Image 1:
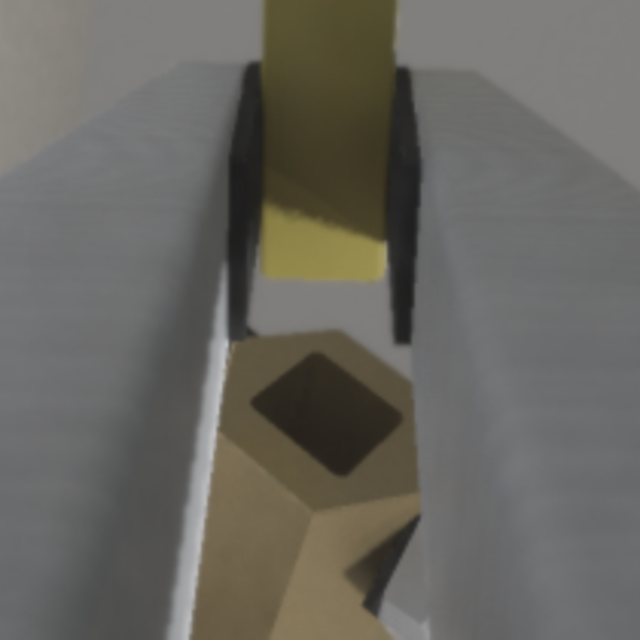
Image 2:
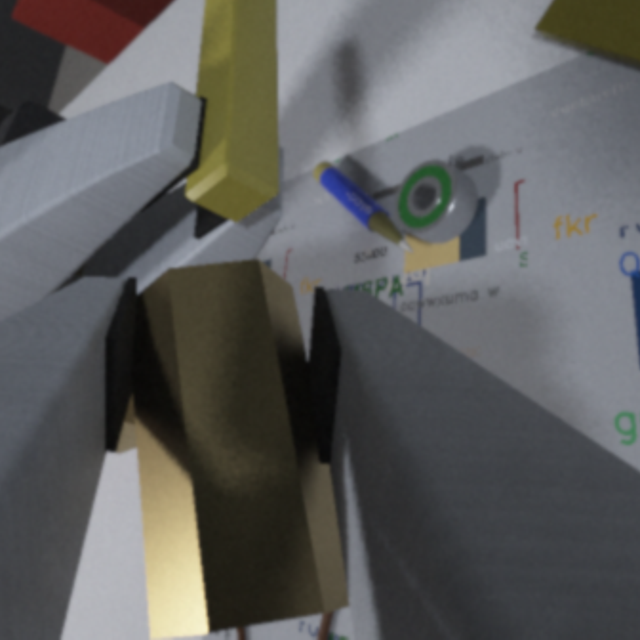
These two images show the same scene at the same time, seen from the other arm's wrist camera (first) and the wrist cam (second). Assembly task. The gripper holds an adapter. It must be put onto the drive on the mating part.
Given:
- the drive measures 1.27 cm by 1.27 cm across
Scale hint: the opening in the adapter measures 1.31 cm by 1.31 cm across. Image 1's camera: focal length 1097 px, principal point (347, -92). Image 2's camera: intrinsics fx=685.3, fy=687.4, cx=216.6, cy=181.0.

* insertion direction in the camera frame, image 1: [0.04, -0.95, -0.32]
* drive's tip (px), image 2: (231, 199)
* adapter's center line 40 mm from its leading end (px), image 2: (249, 568)
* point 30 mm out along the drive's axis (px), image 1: (315, 470)
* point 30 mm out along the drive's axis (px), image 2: (224, 354)

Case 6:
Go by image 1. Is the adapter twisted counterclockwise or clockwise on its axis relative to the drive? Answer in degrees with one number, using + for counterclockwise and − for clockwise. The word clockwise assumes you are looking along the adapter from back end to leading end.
35
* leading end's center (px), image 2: (210, 293)
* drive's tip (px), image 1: (322, 250)
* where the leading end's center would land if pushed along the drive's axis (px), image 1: (333, 269)
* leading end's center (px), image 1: (328, 410)

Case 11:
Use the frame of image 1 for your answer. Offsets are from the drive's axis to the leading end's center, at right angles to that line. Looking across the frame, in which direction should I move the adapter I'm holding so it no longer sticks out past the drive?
To the left.

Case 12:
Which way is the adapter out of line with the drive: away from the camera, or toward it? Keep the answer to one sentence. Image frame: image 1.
It is out of line toward the camera.

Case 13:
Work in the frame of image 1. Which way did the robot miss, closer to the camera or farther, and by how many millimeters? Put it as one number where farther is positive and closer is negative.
-3 mm
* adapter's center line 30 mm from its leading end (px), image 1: (260, 607)

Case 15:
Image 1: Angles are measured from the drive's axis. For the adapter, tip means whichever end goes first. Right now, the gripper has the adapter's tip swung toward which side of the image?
Right
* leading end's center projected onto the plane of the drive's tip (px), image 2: (215, 205)
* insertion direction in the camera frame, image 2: [0.05, -0.77, 0.64]
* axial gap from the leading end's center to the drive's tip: 18 mm
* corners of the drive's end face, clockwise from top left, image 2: (190, 201), (226, 173), (273, 198), (235, 224)

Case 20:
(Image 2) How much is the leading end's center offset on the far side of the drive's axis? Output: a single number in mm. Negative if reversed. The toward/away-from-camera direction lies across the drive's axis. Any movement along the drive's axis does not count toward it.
2
